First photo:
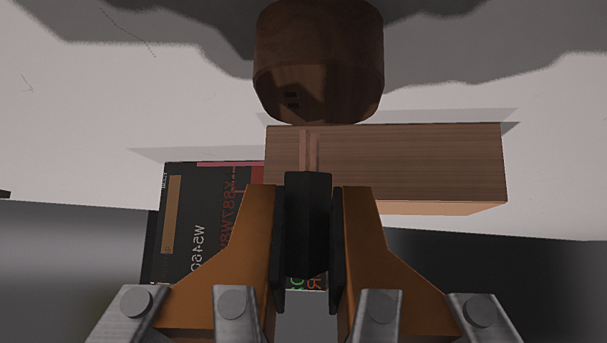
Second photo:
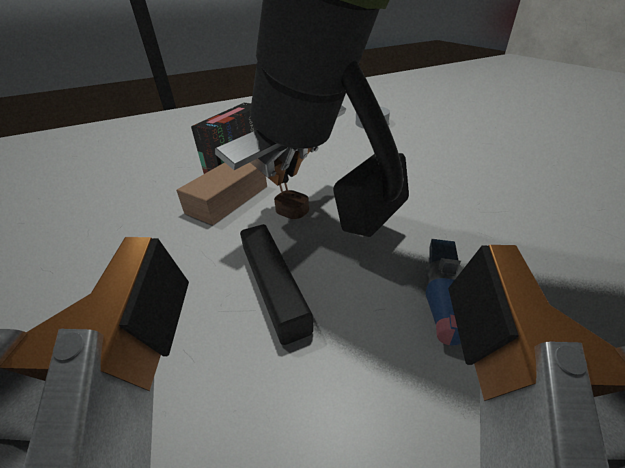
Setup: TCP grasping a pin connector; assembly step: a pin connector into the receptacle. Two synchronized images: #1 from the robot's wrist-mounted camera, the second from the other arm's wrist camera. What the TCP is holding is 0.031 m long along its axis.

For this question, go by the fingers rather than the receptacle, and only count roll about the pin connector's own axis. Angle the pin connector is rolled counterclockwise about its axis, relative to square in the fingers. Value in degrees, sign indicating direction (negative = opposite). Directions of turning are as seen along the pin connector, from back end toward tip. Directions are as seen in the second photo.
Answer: 28.0
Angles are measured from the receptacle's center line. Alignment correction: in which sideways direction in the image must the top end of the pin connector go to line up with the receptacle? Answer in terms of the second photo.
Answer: Right
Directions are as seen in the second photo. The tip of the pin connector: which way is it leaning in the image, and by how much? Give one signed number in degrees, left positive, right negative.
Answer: -8.2°
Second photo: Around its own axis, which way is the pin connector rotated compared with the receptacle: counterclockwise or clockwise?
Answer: counterclockwise
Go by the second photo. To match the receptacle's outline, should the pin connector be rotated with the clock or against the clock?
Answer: with
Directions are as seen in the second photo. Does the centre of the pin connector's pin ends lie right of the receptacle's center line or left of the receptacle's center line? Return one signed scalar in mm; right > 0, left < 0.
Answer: -9
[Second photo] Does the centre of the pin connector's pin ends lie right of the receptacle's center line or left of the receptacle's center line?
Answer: left
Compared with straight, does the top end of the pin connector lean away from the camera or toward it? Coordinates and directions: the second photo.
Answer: away
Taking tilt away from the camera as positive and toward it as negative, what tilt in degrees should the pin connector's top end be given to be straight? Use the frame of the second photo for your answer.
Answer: -6.9°
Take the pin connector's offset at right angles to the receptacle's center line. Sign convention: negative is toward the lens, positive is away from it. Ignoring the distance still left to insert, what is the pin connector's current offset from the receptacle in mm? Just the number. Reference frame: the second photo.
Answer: 3
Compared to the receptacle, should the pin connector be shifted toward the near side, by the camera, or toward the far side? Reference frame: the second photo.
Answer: Toward the near side, 3 mm.
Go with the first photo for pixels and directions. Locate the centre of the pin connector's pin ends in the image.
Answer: (309,131)
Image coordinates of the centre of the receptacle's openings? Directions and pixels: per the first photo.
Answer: (291,101)
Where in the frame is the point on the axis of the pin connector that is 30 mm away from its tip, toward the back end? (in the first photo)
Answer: (308,267)
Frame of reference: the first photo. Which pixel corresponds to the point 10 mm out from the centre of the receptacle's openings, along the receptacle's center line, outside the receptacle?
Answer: (289,148)
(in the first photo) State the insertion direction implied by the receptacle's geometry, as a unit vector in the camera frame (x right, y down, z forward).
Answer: [0.03, -0.97, 0.23]
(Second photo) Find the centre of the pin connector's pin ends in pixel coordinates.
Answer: (284,191)
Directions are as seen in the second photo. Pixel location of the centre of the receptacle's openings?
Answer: (295,195)
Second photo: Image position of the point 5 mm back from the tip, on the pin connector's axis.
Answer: (283,186)
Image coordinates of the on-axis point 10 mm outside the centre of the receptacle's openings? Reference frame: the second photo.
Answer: (294,185)
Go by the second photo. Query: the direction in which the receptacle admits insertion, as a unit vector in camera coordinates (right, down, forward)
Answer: [0.04, 0.79, 0.61]
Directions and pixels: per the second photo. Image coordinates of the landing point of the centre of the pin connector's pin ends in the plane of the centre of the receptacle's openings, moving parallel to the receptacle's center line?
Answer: (284,194)
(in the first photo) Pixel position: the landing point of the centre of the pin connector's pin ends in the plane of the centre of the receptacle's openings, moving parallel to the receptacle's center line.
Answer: (310,117)
